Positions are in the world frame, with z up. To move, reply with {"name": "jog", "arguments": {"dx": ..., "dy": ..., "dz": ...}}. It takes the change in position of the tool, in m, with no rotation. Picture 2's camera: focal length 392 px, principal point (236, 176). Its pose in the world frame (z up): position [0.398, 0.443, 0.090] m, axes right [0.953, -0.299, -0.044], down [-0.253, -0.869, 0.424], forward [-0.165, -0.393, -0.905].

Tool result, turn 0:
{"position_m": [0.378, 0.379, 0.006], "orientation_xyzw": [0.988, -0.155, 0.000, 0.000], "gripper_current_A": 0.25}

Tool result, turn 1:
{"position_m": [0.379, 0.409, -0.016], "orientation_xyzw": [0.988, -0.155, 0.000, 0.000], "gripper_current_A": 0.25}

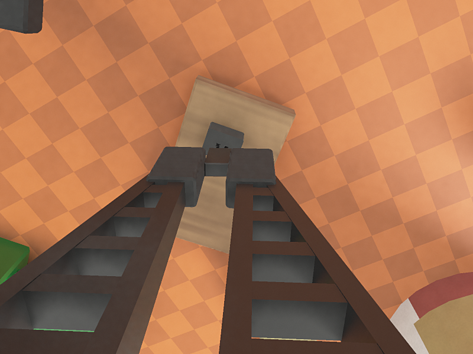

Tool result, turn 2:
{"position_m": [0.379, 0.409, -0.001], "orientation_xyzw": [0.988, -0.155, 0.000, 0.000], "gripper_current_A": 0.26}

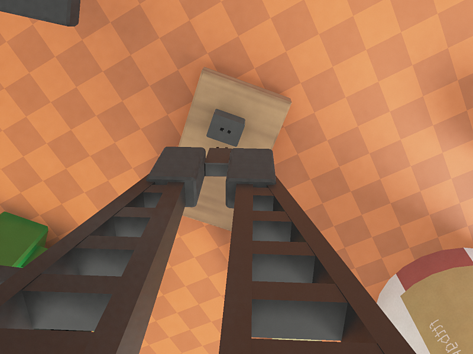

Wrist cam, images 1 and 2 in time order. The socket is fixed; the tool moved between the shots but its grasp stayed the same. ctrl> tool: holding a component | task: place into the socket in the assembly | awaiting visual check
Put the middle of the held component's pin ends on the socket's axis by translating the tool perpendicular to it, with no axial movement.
{"name": "jog", "arguments": {"dx": -0.001, "dy": -0.001, "dz": 0.000}}
